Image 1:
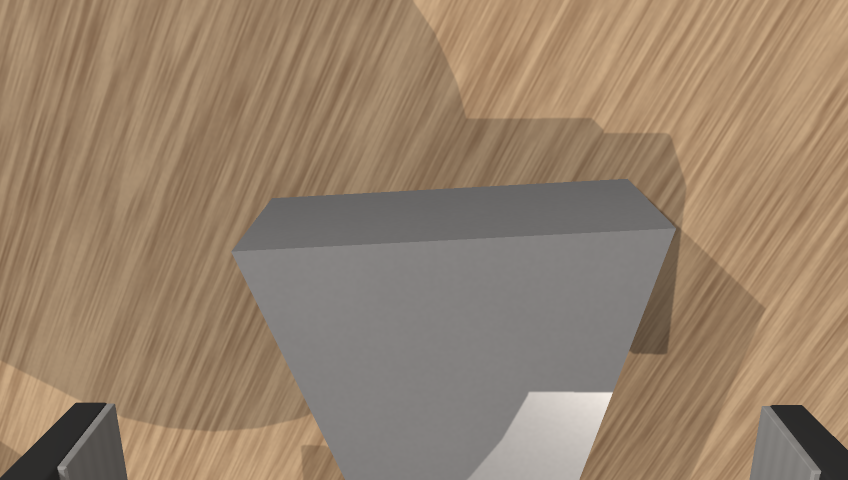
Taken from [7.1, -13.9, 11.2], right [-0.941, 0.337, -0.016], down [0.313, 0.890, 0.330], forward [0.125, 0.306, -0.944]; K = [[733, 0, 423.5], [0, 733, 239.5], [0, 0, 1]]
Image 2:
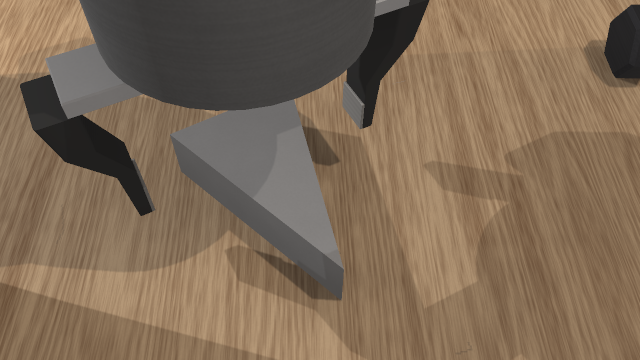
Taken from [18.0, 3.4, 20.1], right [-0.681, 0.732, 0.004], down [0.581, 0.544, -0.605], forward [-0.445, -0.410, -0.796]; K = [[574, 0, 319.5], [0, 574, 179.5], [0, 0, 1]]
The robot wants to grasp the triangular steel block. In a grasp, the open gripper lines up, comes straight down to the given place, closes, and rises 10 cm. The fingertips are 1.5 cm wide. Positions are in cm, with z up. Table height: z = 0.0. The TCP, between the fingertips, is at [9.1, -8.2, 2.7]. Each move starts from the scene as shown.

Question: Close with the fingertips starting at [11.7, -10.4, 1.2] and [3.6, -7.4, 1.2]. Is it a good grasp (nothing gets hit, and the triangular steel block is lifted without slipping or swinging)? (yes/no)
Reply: yes

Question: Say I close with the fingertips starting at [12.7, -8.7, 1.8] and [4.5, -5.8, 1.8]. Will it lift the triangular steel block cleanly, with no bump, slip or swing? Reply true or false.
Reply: true

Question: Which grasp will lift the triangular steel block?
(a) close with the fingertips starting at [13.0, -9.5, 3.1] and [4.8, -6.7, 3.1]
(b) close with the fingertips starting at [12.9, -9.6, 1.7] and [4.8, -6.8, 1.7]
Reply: (b)

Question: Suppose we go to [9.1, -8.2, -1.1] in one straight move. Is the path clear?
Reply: No

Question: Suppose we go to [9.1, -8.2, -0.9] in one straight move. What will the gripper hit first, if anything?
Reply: The table

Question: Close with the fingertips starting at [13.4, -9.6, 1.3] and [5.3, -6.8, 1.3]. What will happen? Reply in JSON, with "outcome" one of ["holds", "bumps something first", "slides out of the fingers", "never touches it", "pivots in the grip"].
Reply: {"outcome": "holds"}
